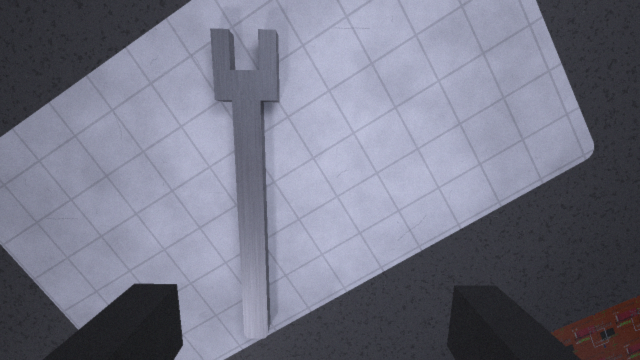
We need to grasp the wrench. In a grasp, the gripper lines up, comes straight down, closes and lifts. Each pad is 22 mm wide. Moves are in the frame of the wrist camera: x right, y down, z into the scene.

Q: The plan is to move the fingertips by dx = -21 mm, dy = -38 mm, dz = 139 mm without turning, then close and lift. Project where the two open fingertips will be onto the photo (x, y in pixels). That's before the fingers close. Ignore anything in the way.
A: (243, 185) and (343, 186)

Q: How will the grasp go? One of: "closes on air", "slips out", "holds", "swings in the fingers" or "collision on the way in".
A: collision on the way in

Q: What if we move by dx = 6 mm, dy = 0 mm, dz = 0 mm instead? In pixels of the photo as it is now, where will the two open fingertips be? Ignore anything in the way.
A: (200, 311) and (464, 312)

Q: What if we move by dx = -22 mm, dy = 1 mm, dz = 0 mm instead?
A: (115, 313) and (380, 314)
